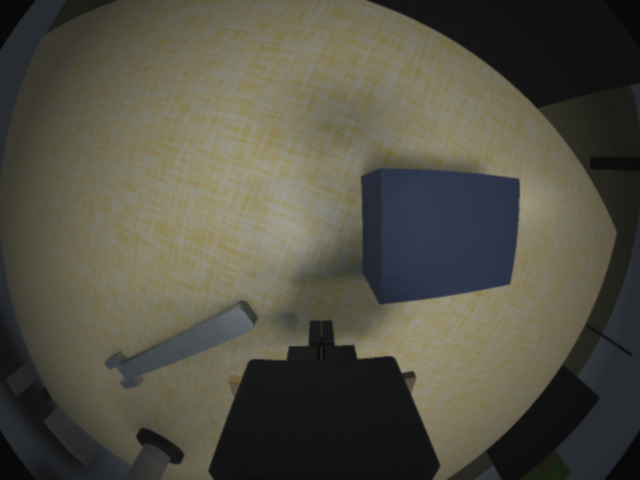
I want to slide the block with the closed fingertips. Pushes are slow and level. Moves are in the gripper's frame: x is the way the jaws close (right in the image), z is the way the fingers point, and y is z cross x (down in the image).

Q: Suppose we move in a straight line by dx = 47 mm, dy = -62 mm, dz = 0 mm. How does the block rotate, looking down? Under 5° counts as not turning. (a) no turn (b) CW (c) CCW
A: b

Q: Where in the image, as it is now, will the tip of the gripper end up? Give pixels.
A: [397, 245]
